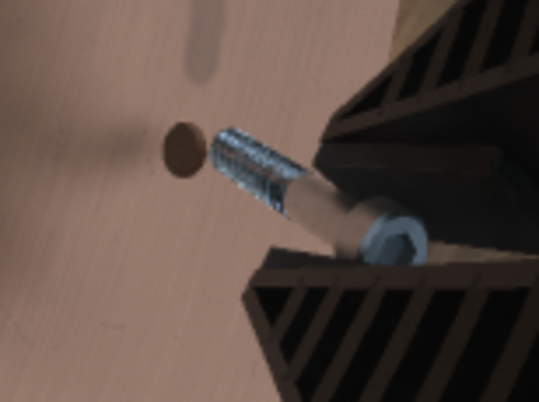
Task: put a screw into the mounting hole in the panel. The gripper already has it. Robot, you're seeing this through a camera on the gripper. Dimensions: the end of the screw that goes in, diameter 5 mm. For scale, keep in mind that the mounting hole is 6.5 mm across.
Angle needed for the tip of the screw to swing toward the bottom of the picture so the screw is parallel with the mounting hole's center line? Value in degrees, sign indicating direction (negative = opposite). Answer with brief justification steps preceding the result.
Tip at (227, 149)
30 mm back along its center line: (378, 246)
If it were straight, that would be at (428, 169)
The difference has a component of 81.2 px toward the bottom of the picture
At about 12.29 px/mm, that's 81.2 / 12.29 = 6.6 mm
Its tail end leans asin(6.6 / 30) = 13° that way, so its tip points toward the top of the picture
So: 13
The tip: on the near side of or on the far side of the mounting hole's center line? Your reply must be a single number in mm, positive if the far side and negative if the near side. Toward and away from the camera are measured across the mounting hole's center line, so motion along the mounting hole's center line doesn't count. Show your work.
Tip at (227, 149), mounting hole at (184, 150)
Gap along the axis ≈ 8.7 mm
Pushed straight in, it lands at (182, 145)
Its miss has a component of 2.6 px to the near side
Scale that way ≈ 6.92 px/mm
Offset = 2.6 / 6.92 = 0.4 mm
So: -0.4
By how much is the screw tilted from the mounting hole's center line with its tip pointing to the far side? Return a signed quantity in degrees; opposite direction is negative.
8
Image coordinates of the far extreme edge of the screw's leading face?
(245, 152)
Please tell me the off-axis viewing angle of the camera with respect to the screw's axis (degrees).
31°
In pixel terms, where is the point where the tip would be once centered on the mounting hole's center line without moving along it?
(229, 154)
